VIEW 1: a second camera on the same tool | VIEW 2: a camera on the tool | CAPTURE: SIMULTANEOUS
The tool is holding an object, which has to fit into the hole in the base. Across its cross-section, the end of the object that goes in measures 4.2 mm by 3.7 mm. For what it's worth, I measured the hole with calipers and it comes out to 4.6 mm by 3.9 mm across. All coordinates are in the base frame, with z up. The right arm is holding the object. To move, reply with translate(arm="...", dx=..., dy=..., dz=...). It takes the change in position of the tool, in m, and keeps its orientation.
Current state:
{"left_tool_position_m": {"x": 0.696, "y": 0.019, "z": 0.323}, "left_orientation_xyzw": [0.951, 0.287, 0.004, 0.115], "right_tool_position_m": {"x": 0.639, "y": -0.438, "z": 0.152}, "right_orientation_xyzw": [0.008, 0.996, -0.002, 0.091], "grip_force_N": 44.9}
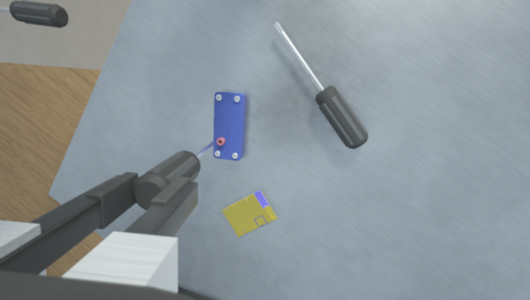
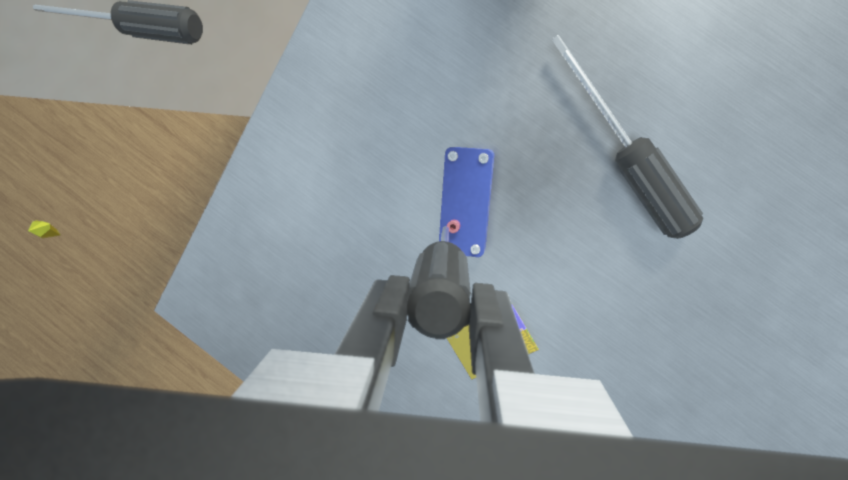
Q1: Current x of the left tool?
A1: 0.696
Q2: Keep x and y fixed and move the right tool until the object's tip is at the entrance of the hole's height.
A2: translate(arm="right", dx=0.000, dy=0.000, dz=-0.016)
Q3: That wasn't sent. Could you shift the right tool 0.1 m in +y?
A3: translate(arm="right", dx=0.000, dy=0.100, dz=0.000)
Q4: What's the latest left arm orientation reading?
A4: [0.951, 0.287, 0.004, 0.115]
